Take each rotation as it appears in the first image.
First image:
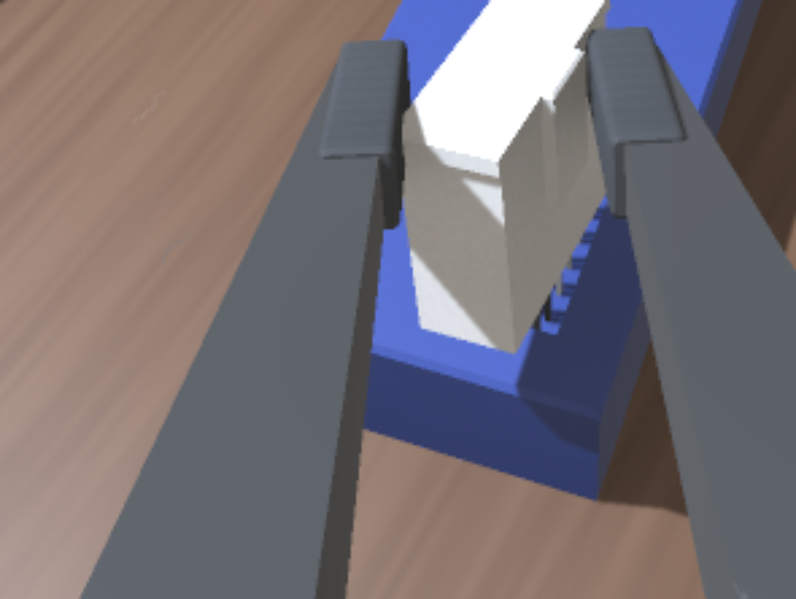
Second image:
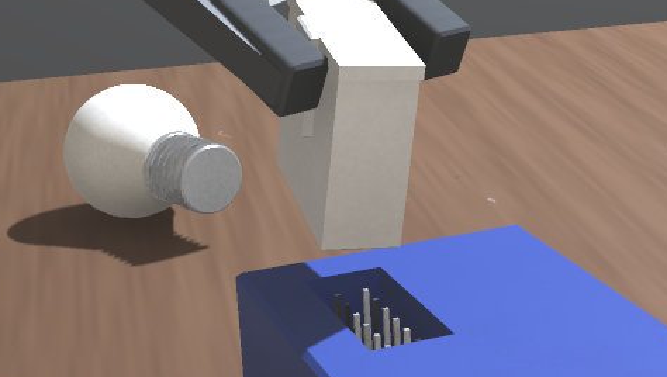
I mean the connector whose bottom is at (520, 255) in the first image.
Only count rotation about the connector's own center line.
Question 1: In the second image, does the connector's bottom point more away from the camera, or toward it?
away
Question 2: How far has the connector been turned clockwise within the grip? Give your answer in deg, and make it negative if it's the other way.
25
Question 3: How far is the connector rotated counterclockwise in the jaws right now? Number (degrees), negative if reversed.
-25
